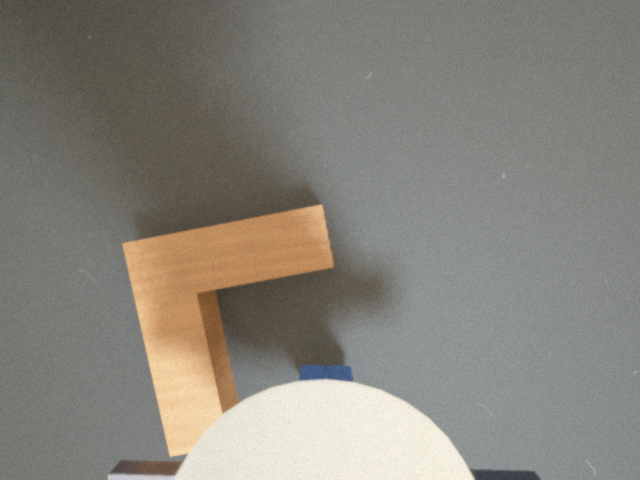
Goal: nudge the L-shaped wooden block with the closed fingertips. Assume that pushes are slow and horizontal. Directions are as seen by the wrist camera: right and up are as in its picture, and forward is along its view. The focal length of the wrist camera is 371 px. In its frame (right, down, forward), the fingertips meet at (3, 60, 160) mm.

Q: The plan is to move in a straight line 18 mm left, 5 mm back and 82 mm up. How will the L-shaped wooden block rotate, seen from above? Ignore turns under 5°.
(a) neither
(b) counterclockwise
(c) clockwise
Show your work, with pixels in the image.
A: The push goes from (326, 377) to (284, 186).
In the image, it goes mostly up.
The center of mass is at (215, 303).
The push's line passes right of the center of mass.
Pushing up, right of the center of mass, turns it counterclockwise.
Answer: b

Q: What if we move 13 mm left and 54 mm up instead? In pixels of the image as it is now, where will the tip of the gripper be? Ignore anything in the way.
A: (295, 252)

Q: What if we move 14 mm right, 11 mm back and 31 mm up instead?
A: (361, 311)

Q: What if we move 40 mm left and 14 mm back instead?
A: (225, 391)

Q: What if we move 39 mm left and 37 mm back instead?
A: (211, 419)

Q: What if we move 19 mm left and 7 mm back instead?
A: (280, 384)

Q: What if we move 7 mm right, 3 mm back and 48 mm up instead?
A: (343, 267)
